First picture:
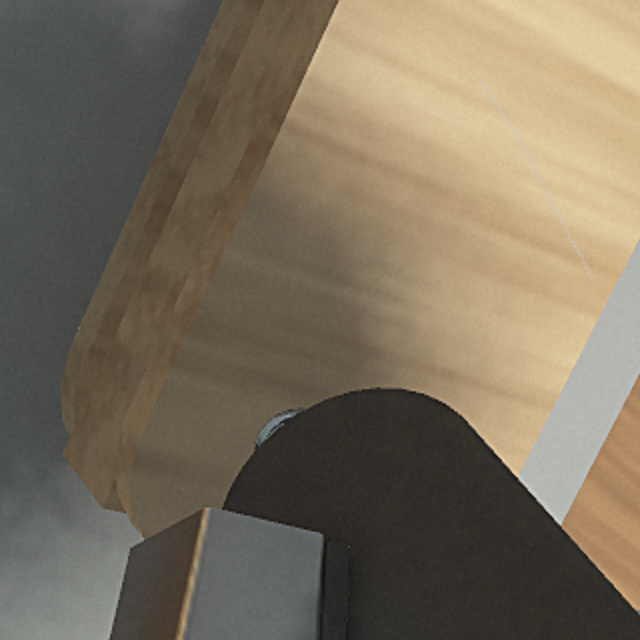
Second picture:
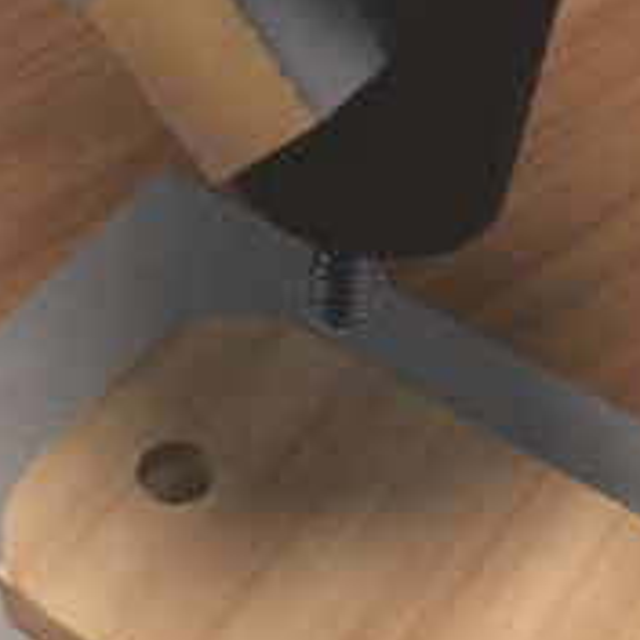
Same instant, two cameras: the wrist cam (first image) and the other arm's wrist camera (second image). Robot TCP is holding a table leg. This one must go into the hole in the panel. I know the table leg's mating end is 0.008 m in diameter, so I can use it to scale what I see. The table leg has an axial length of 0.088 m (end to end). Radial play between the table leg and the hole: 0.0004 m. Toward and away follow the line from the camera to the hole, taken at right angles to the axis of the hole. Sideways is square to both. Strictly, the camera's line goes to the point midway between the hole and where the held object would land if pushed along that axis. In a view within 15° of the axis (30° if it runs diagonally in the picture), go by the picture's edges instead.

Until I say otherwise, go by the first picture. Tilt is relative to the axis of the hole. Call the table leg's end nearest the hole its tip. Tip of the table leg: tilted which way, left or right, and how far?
2.6° to the right
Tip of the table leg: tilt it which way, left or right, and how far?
2.6° to the left
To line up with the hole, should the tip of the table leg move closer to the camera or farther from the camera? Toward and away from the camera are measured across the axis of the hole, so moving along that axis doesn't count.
farther
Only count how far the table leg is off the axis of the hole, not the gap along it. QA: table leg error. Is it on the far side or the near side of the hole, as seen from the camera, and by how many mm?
Near side, 20.2 mm
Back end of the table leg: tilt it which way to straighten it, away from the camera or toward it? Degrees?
Away from the camera, 5.7°
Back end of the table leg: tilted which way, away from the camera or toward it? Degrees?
Toward the camera, 5.7°
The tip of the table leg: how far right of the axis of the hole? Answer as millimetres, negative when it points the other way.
-1.0
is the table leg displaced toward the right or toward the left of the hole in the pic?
toward the left
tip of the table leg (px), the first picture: [291, 445]
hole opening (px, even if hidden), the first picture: [345, 484]
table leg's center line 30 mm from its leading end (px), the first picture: [424, 604]
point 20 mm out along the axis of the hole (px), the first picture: [438, 578]
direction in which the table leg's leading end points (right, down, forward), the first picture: [-0.43, -0.39, 0.81]
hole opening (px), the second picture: [175, 472]
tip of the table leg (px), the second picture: [337, 309]
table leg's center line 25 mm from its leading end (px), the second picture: [387, 78]
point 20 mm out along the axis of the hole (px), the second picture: [171, 347]
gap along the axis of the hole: 13.9 mm
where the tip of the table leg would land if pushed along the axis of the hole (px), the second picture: [324, 397]
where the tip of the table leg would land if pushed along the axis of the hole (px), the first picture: [231, 383]
